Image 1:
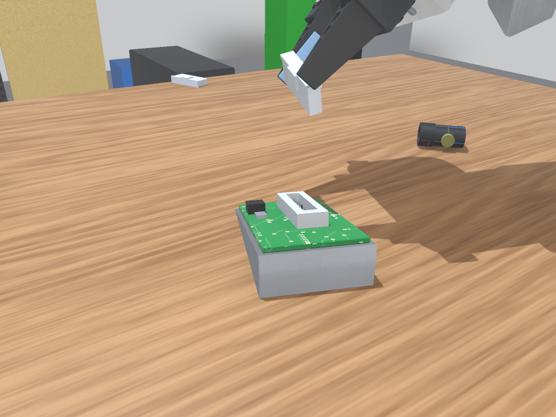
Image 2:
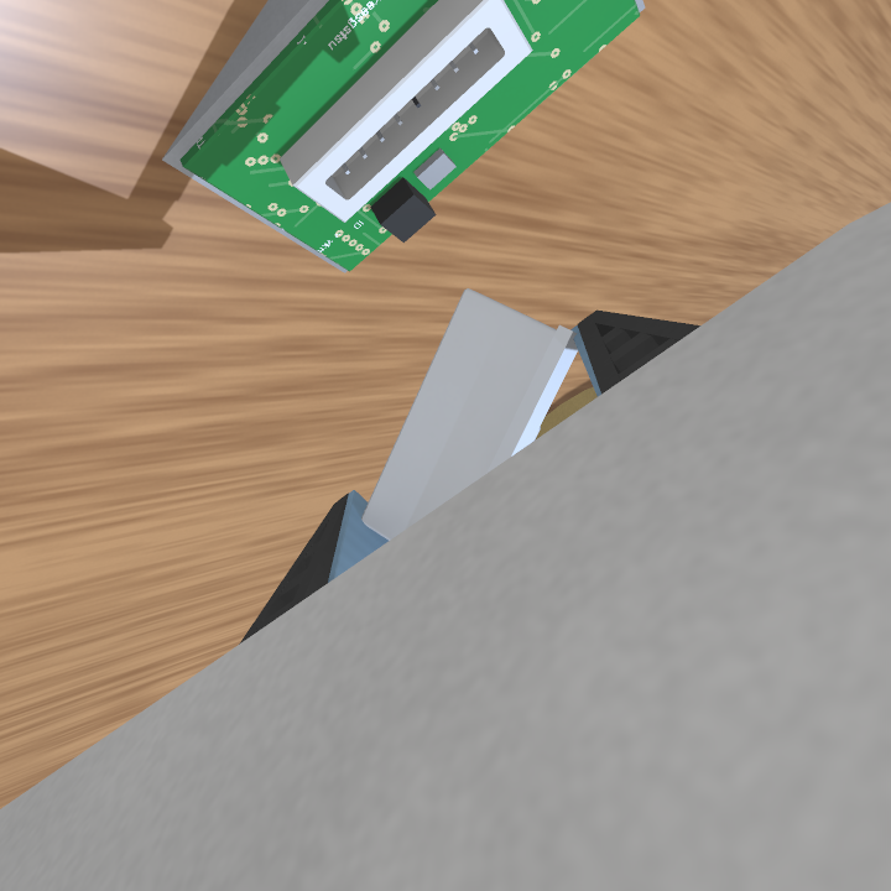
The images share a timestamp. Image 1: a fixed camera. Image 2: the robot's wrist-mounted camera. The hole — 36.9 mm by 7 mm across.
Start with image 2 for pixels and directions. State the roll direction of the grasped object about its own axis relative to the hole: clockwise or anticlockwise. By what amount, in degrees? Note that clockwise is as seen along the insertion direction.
anticlockwise, 5°
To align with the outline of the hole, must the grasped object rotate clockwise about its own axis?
yes
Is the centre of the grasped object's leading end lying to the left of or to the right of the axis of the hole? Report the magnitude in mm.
left, 21.5 mm
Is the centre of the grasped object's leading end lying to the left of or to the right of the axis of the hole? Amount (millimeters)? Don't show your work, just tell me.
left, 21.5 mm
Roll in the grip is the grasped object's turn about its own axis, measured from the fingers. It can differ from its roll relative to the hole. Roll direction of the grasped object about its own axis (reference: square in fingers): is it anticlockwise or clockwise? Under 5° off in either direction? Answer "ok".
ok
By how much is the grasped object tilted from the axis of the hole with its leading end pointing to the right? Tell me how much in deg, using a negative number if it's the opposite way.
-31
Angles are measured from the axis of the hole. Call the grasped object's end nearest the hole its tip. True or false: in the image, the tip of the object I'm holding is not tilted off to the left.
False
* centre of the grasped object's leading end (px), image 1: (302, 96)
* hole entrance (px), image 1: (300, 201)
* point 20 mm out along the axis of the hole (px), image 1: (299, 160)
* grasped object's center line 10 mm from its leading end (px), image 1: (300, 79)
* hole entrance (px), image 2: (412, 119)
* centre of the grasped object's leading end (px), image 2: (419, 409)
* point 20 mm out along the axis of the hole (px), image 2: (463, 198)
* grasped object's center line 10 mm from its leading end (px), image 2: (477, 442)
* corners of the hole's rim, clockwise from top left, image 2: (323, 182), (488, 25), (506, 53), (347, 201)
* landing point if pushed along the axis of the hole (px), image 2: (301, 179)
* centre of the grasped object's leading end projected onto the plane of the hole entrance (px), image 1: (304, 191)
